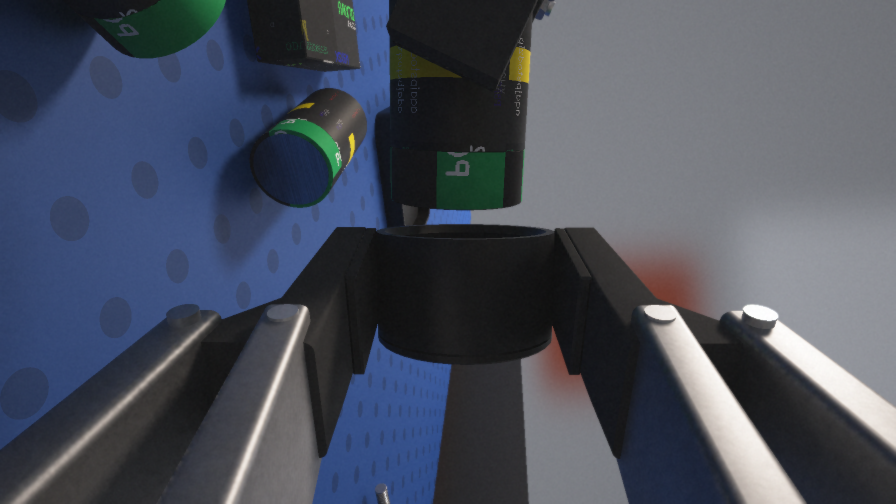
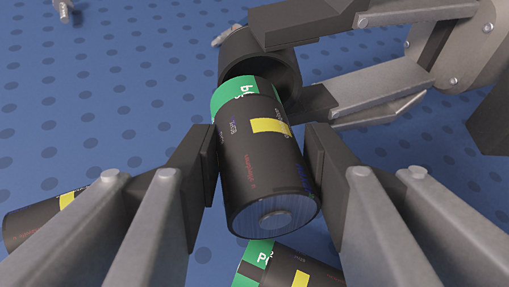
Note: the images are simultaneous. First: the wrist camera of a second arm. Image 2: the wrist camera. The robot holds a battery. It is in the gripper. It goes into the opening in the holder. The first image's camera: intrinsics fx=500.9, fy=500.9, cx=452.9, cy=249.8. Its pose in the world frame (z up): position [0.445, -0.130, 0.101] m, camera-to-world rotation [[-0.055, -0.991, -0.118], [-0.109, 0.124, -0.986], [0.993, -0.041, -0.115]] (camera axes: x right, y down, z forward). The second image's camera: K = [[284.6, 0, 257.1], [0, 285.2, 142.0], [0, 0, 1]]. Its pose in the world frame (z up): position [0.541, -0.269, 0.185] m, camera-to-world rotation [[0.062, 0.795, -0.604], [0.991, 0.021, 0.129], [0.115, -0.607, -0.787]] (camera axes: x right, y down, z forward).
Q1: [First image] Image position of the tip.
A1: (456, 199)
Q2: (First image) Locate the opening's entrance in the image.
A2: (465, 230)
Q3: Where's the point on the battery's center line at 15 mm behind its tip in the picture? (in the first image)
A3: (457, 139)
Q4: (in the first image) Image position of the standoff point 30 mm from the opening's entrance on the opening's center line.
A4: (465, 101)
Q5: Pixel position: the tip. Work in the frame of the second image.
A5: (244, 103)
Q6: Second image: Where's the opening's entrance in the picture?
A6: (260, 90)
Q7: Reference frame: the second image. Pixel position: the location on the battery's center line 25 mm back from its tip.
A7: (254, 141)
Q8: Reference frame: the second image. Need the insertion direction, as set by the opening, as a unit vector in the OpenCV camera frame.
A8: [-0.07, -0.76, 0.65]
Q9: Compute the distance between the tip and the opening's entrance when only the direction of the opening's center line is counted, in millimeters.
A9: 7
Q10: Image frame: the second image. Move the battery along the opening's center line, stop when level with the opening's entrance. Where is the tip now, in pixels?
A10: (244, 94)
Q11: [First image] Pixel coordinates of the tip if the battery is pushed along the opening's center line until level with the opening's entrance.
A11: (456, 227)
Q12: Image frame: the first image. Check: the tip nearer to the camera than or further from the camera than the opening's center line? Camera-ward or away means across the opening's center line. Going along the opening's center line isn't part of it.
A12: further
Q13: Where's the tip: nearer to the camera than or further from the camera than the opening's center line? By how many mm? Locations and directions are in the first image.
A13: 8 mm further
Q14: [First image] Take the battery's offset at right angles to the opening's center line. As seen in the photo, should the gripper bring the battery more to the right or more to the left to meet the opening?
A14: It should bring it more to the right.
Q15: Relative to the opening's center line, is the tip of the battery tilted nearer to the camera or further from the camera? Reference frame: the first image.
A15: further
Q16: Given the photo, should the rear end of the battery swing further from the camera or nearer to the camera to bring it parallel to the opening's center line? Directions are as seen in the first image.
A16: further
